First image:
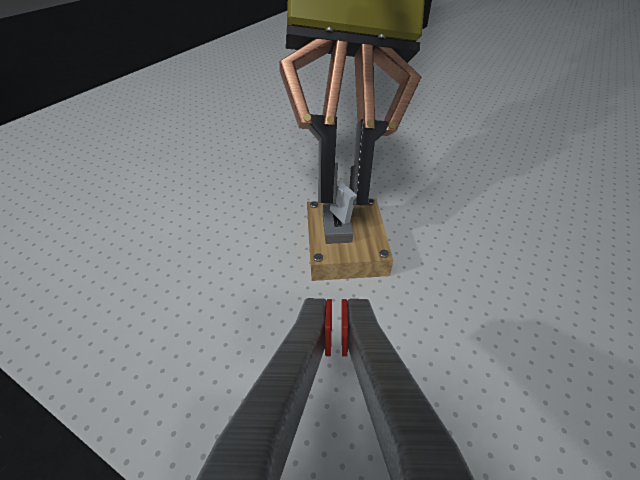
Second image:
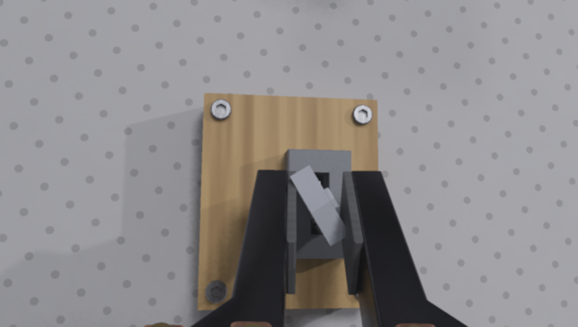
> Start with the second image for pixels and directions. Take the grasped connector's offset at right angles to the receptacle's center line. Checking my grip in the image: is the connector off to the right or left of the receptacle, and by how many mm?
Left, 1.7 mm

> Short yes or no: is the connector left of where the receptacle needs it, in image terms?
Yes

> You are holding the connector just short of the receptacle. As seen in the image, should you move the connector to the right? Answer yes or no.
Yes

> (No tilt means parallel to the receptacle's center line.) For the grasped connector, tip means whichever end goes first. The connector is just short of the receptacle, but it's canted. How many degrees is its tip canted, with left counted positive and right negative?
-8°

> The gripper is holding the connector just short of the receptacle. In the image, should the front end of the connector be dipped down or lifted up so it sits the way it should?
down

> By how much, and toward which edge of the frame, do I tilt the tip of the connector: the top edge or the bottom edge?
3° toward the bottom edge

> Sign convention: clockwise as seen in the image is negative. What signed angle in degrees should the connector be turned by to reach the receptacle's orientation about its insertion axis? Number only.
-31

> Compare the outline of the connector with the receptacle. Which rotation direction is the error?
Counterclockwise

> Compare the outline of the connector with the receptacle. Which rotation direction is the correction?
Clockwise

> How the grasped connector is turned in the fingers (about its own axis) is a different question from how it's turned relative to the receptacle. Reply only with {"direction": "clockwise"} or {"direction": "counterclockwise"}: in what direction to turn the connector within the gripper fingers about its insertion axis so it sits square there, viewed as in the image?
{"direction": "clockwise"}

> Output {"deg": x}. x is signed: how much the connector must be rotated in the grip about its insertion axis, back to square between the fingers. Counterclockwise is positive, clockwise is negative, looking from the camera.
{"deg": -31}
